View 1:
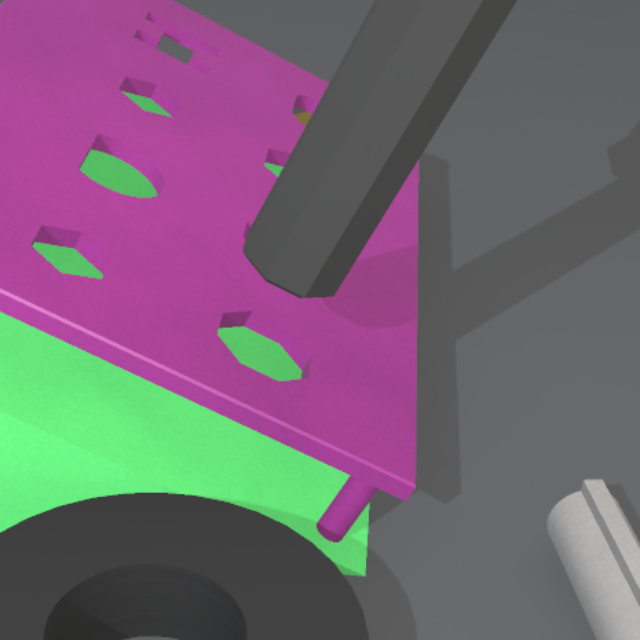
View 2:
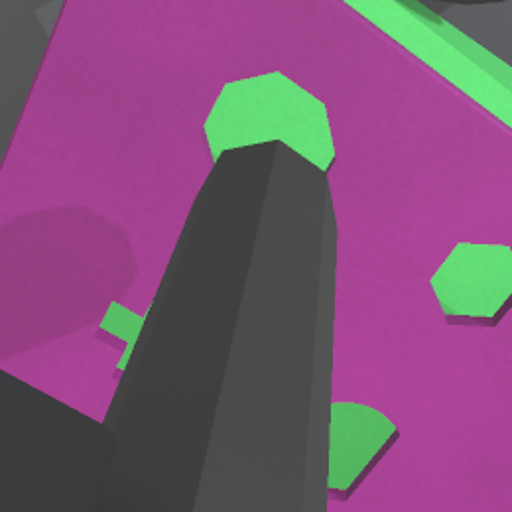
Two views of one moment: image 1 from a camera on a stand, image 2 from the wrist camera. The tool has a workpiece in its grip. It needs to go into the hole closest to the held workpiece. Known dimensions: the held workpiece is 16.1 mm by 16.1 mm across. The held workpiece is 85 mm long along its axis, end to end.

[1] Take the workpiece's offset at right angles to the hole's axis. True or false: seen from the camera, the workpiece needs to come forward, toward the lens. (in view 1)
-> True
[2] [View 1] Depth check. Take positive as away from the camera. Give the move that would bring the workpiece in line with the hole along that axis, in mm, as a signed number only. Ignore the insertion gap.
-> -2.3
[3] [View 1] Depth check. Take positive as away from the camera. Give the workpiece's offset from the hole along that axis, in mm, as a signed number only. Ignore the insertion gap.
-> +2.3
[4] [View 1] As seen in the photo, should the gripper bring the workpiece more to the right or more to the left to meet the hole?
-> It should bring it more to the right.
